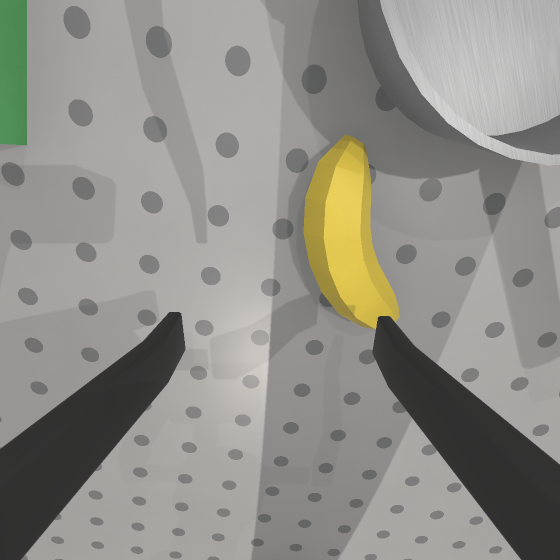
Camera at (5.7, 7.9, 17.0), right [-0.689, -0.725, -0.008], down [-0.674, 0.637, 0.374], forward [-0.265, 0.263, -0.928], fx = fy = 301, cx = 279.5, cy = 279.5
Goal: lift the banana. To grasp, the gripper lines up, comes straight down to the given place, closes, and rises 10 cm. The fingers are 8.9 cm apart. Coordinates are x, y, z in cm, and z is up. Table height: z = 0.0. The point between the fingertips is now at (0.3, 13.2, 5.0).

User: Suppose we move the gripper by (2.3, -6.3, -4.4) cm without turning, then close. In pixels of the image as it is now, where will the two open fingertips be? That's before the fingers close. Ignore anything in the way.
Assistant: (252, 188) and (421, 191)

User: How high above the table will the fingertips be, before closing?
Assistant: 0.6 cm

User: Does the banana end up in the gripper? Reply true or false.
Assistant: true
